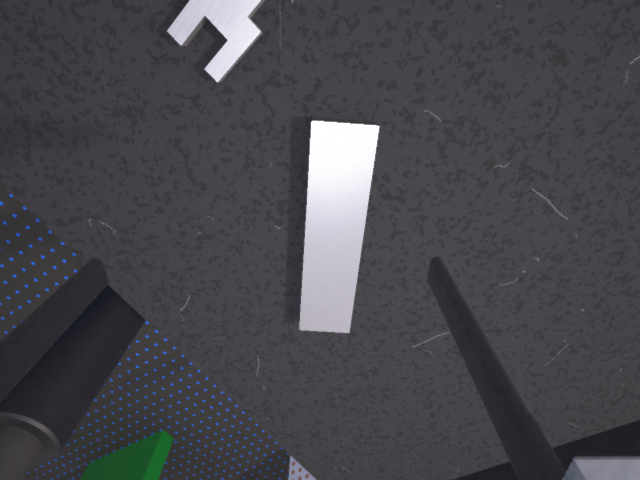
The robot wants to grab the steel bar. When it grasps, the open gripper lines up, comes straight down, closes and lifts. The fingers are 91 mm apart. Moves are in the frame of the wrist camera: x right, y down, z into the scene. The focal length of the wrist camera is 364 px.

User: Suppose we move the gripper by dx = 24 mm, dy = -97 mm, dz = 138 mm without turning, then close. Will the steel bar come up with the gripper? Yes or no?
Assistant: No
